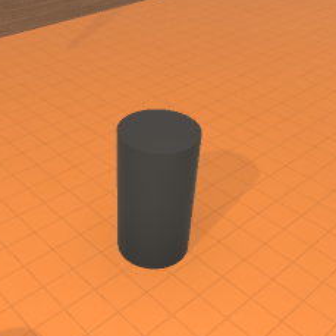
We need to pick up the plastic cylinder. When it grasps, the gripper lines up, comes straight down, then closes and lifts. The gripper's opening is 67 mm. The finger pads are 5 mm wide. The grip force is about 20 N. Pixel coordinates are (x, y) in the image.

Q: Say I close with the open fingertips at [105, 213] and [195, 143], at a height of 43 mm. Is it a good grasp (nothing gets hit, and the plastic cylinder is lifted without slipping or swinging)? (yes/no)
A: yes
